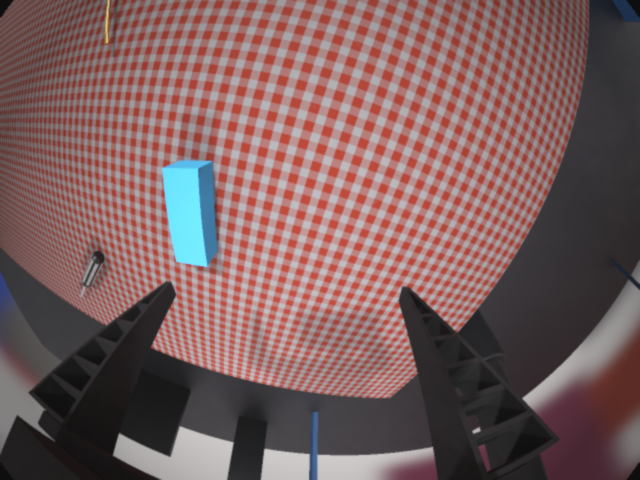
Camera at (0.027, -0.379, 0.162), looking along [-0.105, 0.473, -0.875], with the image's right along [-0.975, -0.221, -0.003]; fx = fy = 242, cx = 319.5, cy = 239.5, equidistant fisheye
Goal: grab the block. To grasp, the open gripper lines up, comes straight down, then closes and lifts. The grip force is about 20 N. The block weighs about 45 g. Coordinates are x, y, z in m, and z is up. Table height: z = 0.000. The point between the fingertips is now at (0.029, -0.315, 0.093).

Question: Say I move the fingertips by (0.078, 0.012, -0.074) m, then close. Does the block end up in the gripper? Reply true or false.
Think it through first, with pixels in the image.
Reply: Open fingertips: (139, 214) and (248, 209)
Their height above the table: 0.019 m
Way in: clear.
The fingers overlap it by 0.005 m from their tips.
Width at the pads: 0.029 m
Once gripped, the pads press on it about 5° from head-on.
Weight: about 45 g
Center of mass: (191, 213), 0.004 m horizontally from the middle of where it's gripped
The pads can hold that.
Answer: true

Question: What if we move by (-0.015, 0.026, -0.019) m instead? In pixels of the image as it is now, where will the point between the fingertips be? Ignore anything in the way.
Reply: (305, 311)

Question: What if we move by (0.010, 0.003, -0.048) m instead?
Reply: (272, 237)

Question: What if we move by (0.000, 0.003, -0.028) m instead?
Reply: (286, 260)

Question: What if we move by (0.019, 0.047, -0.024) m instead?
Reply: (243, 318)
